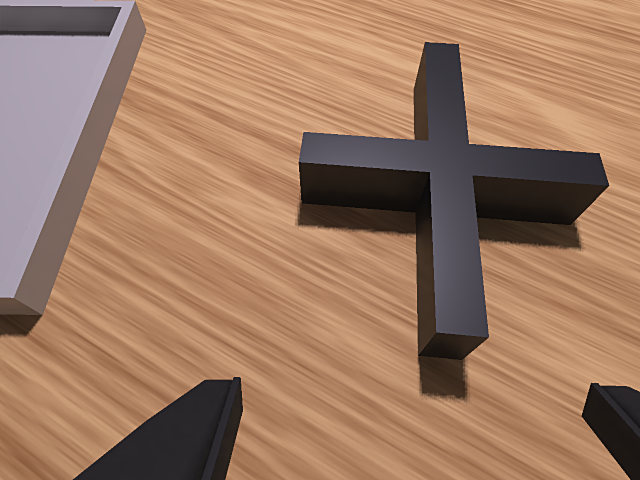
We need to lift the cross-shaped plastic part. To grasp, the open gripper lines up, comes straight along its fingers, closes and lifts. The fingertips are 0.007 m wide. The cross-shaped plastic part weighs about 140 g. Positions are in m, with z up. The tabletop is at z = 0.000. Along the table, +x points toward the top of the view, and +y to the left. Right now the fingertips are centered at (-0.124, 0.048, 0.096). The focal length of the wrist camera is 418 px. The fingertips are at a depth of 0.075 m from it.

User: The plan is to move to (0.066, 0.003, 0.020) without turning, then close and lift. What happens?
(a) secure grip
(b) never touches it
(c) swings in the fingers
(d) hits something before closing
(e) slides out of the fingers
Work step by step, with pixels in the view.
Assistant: Open fingertips: (375, 62) and (485, 63)
Their height above the table: 0.020 m
Way in: clear.
The fingers overlap it by 0.022 m from their tips.
Width at the pads: 0.019 m
Once gripped, the pads press on it head-on.
Weight: about 140 g
Center of mass: (441, 179)
The pads can hold that.
Answer: a
